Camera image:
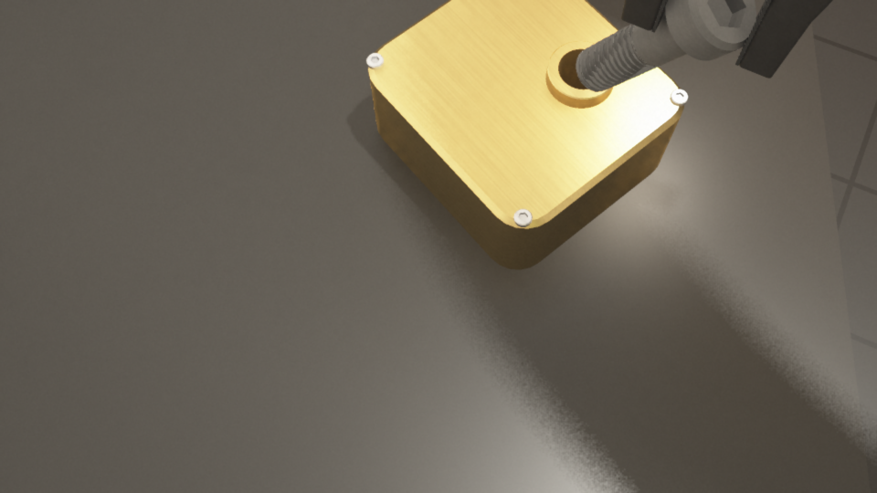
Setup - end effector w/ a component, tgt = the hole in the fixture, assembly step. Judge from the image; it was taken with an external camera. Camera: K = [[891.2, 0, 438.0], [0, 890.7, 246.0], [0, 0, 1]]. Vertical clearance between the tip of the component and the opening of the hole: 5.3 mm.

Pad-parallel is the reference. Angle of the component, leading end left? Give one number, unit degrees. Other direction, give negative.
30

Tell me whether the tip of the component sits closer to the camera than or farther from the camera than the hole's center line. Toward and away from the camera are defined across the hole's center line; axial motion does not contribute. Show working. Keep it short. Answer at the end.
Leading end at [594, 70], hole at [582, 69]
Gap along the axis ≈ 5.3 mm
Pushed straight in, it lands at [591, 78]
Its miss has a component of 7.5 px closer to the camera
Scale that way ≈ 2.45 px/mm
Offset = 7.5 / 2.45 = 3.1 mm
So: Closer

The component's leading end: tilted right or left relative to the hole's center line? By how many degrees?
Left, 30 deg

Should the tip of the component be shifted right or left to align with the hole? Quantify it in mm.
Left, 4.0 mm

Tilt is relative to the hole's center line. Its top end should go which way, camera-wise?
Away from the camera.

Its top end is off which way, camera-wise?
Toward the camera.

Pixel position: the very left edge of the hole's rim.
[558, 63]

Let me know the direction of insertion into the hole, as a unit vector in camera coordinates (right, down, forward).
[0.01, 0.39, 0.92]

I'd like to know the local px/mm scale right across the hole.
2.9

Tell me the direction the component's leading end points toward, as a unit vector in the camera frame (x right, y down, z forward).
[-0.43, 0.11, 0.89]

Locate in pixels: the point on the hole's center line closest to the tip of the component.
[584, 60]

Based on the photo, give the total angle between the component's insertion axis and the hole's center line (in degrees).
30 deg
